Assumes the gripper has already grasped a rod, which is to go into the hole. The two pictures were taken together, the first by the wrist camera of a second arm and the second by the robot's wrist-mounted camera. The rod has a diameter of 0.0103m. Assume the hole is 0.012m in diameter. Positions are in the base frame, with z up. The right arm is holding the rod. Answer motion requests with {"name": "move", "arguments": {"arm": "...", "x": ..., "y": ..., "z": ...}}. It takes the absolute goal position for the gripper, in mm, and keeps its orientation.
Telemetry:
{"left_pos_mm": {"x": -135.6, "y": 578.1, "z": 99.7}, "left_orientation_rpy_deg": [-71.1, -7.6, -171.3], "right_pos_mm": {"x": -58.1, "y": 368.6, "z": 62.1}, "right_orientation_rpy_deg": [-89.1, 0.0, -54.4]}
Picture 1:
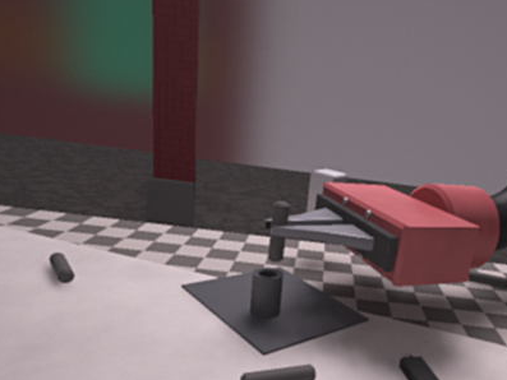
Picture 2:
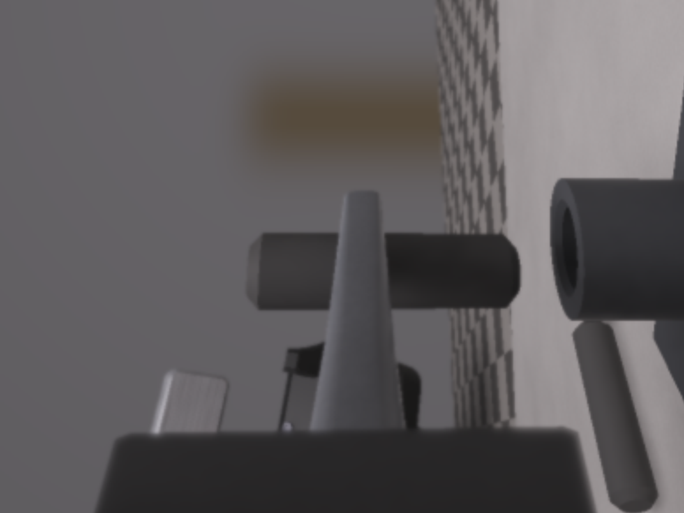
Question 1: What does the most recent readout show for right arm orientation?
[-89.1, 0.0, -54.4]
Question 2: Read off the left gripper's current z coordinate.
99.7
